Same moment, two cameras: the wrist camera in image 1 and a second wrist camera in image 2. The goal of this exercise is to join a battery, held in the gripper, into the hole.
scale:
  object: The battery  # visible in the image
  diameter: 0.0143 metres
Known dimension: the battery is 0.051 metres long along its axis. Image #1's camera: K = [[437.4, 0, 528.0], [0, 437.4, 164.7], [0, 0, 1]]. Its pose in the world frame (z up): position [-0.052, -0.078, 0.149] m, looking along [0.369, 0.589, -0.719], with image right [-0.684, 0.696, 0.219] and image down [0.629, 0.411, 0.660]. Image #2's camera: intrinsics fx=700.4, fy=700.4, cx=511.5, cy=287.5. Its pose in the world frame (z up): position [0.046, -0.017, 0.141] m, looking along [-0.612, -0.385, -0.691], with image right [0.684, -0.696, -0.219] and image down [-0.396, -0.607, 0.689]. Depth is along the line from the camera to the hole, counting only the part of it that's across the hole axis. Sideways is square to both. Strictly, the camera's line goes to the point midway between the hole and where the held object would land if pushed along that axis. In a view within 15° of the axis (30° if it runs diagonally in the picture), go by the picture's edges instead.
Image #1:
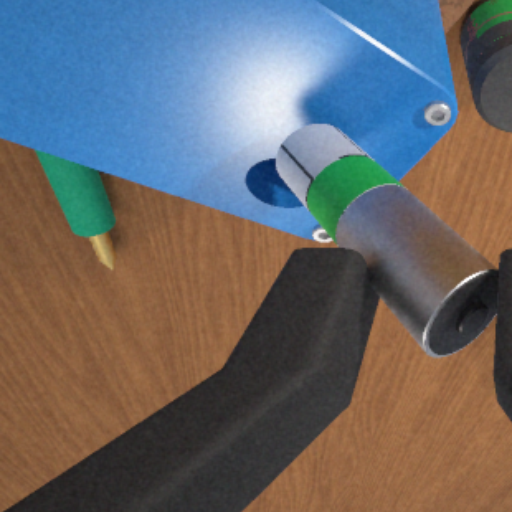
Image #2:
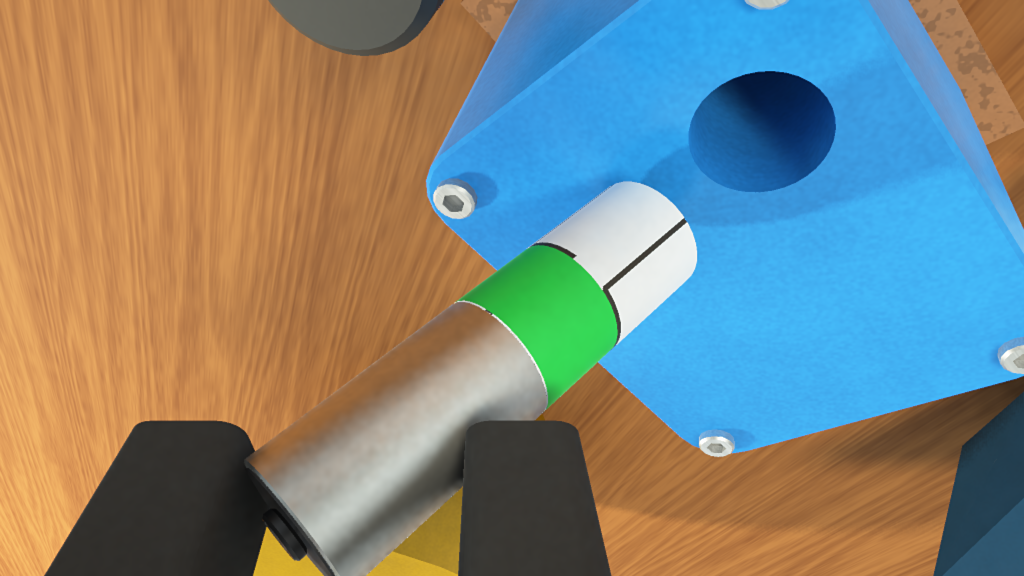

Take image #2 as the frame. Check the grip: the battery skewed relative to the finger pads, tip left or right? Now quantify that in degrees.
44° right
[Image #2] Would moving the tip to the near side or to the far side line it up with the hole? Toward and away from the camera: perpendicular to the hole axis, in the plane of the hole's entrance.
near side
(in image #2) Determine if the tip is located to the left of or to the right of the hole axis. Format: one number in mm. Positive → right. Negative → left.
-11.9
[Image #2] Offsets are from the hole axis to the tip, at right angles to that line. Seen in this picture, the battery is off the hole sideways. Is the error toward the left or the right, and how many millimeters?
Toward the left, 11.9 mm
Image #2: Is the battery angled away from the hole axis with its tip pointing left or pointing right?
right
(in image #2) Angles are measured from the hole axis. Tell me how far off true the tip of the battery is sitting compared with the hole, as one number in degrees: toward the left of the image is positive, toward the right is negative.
-32°
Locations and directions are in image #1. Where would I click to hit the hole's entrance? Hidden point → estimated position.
[285, 184]
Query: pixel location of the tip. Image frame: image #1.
[313, 155]
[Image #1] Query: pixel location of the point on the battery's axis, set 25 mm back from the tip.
[376, 220]
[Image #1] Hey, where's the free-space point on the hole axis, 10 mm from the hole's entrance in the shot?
[276, 217]
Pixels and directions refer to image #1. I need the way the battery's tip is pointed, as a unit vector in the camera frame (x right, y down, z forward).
[-0.70, -0.45, 0.56]
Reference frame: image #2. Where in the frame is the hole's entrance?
[759, 135]
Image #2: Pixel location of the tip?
[647, 233]
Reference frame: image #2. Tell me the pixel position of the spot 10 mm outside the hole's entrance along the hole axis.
[762, 189]
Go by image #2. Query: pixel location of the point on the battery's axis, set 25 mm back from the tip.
[498, 357]
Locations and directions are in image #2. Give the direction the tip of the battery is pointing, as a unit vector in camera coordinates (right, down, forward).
[0.70, -0.54, 0.47]
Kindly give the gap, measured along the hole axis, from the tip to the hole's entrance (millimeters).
5.7
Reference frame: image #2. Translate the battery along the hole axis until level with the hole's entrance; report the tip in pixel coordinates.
[651, 204]
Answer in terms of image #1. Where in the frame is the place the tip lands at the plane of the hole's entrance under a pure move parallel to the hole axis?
[317, 138]
